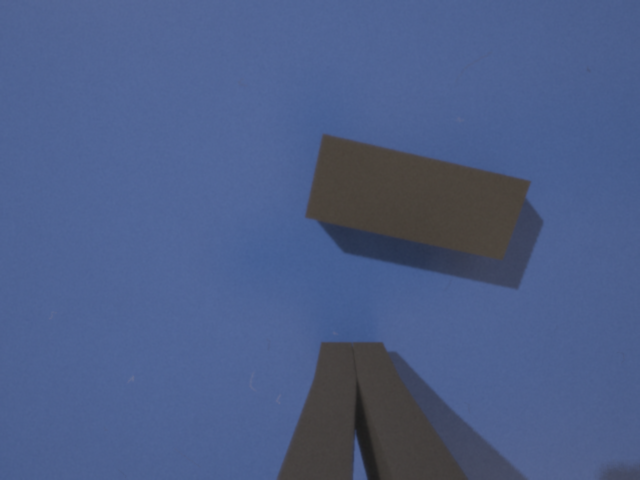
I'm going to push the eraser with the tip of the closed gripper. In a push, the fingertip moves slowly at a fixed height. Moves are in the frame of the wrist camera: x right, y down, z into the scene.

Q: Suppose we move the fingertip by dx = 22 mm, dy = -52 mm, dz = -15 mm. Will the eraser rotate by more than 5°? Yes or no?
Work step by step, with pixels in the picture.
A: The push goes from [351, 367] to [430, 202].
In the picture, it goes mostly up.
The center of mass is at [411, 195].
The push's line passes right of the center of mass.
Pushing up, right of the center of mass, turns it counterclockwise.
Answer: Yes

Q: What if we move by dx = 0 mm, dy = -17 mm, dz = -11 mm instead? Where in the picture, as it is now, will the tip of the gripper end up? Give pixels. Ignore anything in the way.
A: [354, 320]

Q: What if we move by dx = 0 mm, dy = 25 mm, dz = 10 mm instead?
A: [349, 430]

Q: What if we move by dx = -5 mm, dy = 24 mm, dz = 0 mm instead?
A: [337, 439]
